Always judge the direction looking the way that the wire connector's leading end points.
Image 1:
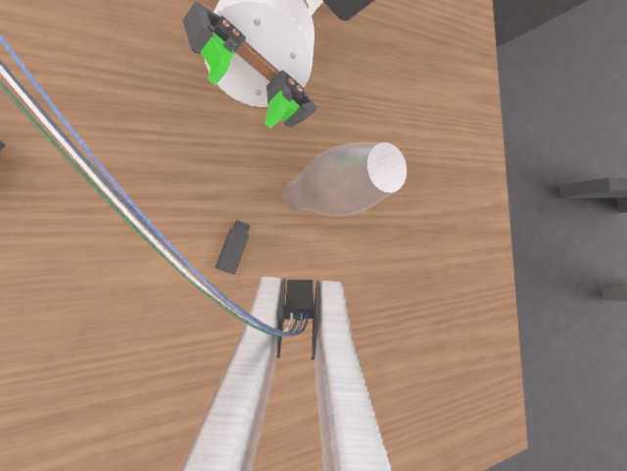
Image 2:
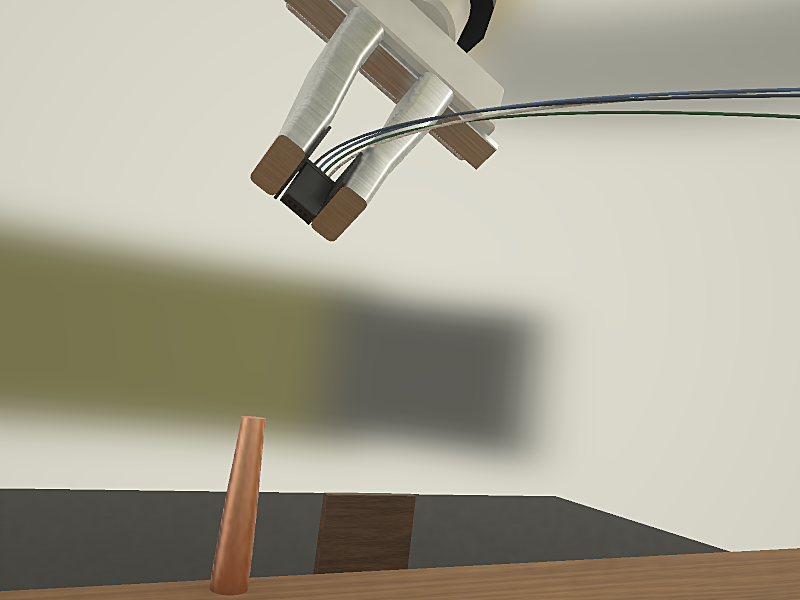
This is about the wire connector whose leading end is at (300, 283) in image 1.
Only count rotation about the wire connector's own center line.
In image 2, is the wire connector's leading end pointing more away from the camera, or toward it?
Toward
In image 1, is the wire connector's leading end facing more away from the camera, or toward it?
Away
